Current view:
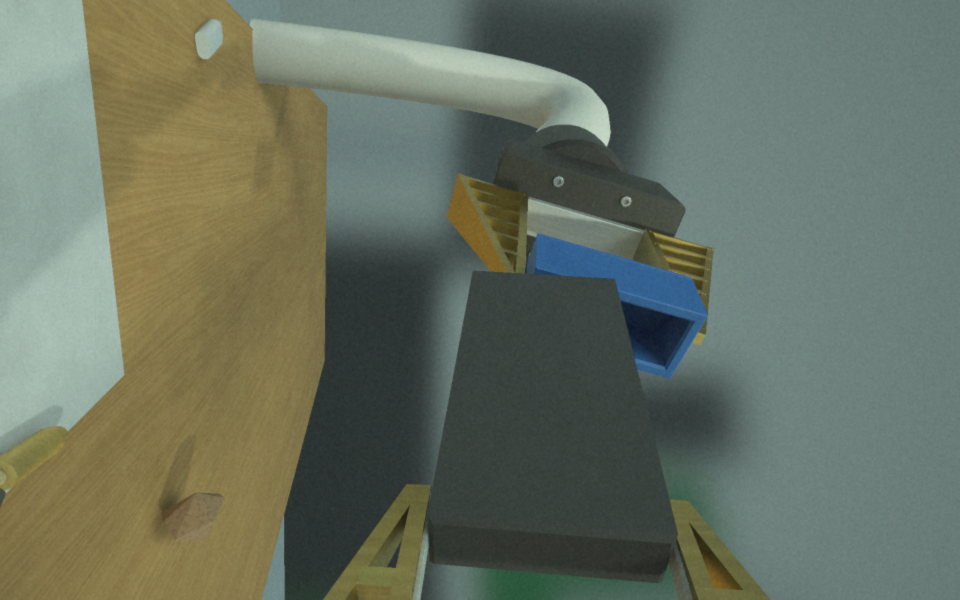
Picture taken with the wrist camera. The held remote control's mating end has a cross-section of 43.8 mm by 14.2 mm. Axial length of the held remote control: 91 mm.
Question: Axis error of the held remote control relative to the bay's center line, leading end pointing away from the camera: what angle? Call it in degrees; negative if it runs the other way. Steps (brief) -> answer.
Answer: If it were straight, the held remote control would be seen about 31° from end-on
It's seen about 31° from end-on
Its rear end leans 31 - 31 = 0°
=> 0
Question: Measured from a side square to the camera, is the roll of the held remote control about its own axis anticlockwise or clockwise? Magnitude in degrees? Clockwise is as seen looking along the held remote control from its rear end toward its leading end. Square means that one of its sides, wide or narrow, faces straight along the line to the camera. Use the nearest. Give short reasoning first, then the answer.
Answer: Across its leading end, its midline runs from (476, 288) to (607, 296)
Square to the camera, that would run from (476, 294) to (608, 290)
So it's rolled about 6° clockwise
=> 6° clockwise
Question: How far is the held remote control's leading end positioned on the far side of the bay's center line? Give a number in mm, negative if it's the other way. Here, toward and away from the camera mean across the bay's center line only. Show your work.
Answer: Leading end at (541, 292), bay at (606, 326)
Gap along the axis ≈ 0.6 mm
Pushed straight in, it lands at (541, 291)
Its miss has a component of 39.1 px nearer to the camera
Scale that way ≈ 2.61 px/mm
Offset = 39.1 / 2.61 = 15.0 mm
=> -15.0
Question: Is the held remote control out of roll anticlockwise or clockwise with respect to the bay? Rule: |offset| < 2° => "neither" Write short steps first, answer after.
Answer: Across its leading end, its midline runs from (476, 288) to (607, 296)
Matched to the bay, that would run from (478, 275) to (603, 309)
So it's rolled about 14° anticlockwise
=> Anticlockwise
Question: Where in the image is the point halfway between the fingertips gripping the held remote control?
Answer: (545, 499)
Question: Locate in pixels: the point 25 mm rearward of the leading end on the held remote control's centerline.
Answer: (542, 338)
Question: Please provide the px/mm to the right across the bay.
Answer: 3.1
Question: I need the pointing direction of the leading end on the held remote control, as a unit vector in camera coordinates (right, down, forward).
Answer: [0.08, -0.54, 0.84]
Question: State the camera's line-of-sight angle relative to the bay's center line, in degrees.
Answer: 35
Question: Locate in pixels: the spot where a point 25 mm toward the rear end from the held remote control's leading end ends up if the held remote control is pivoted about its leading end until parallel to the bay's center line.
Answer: (540, 338)
